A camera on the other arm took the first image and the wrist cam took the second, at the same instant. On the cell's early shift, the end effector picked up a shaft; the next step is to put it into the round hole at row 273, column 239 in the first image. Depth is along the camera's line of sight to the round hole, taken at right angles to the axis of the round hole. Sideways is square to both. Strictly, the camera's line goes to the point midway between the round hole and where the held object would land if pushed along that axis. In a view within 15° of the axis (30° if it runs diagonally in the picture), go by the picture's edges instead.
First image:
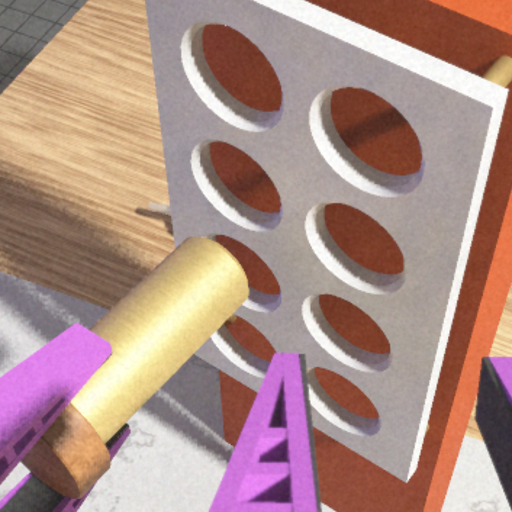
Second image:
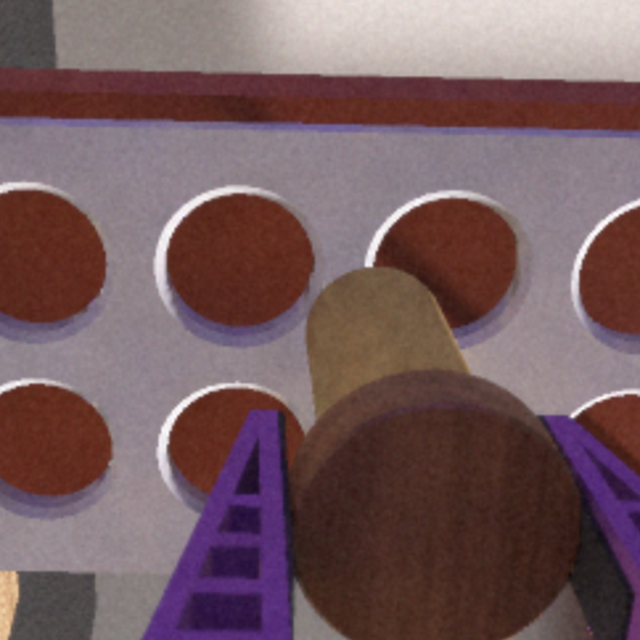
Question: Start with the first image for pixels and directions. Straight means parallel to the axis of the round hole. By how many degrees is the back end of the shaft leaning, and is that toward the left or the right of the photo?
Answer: 2.3°, toward the left.

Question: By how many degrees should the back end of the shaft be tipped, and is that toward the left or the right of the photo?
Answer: 2.3°, toward the right.

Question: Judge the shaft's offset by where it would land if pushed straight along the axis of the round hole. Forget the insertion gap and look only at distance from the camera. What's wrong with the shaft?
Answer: Too close to the camera.
